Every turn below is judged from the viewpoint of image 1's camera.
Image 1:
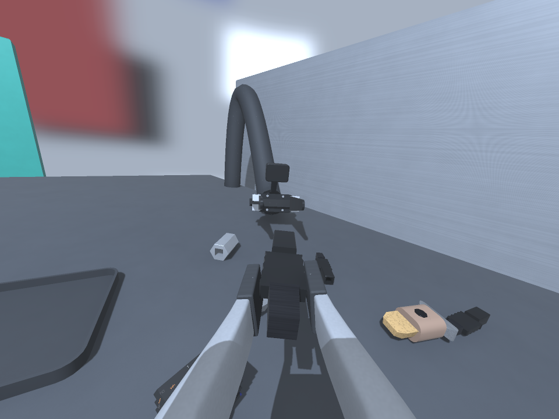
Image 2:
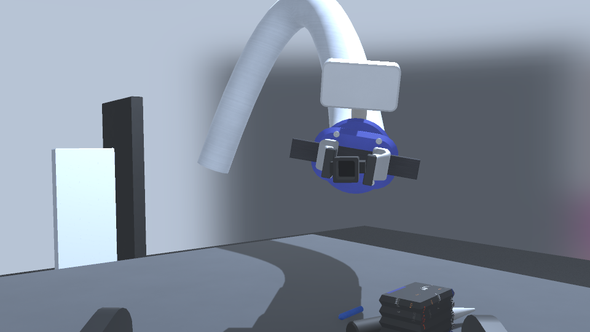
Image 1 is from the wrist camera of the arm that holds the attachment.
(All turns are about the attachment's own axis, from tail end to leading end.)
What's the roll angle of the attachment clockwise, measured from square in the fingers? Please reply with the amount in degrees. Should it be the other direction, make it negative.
10
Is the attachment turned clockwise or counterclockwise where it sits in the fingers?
Clockwise
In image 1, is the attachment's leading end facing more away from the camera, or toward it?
Away
